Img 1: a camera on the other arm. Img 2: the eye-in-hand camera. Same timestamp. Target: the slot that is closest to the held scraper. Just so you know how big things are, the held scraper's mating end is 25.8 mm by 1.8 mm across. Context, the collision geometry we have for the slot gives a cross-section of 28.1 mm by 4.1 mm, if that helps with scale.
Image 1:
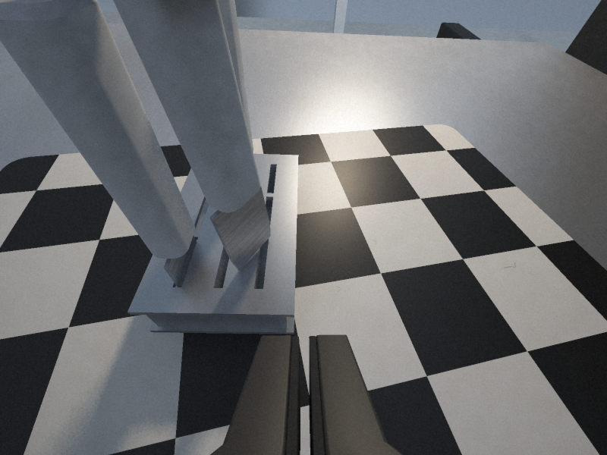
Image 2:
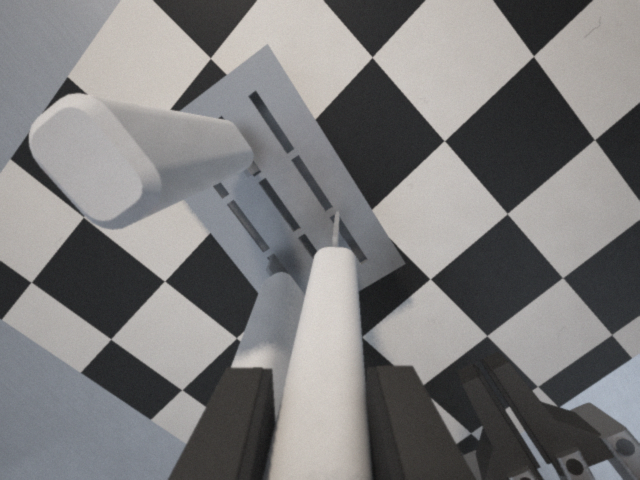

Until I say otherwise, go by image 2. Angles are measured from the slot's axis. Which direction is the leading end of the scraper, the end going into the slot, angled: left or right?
right
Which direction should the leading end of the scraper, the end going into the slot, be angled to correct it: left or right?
left
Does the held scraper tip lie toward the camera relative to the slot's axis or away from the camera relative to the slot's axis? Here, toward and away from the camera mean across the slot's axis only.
toward
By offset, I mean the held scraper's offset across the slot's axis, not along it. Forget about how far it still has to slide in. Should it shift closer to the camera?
No
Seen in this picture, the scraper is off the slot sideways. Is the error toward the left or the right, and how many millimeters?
Toward the left, 5.0 mm
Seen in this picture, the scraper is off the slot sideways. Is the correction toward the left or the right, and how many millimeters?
Toward the right, 5.0 mm
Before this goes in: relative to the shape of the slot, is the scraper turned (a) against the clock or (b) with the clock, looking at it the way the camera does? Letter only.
b
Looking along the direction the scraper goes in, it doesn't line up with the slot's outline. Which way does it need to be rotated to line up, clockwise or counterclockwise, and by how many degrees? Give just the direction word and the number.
counterclockwise 33
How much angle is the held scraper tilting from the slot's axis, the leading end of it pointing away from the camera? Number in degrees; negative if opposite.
-1
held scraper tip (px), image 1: (255, 252)
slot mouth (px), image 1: (261, 262)
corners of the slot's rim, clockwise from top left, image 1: (260, 238), (268, 238), (263, 289), (254, 288)
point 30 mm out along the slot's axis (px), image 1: (255, 220)
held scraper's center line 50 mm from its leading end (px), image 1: (226, 167)
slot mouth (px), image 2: (349, 239)
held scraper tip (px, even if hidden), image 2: (337, 236)
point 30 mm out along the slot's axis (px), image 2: (356, 263)
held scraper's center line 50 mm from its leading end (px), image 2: (333, 289)
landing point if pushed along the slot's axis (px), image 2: (337, 235)
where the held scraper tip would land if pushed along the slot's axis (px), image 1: (255, 253)
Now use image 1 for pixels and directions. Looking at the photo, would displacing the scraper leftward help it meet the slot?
No
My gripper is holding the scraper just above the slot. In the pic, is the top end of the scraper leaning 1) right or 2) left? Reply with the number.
2
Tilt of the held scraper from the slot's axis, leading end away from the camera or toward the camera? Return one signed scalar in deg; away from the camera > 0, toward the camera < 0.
-2
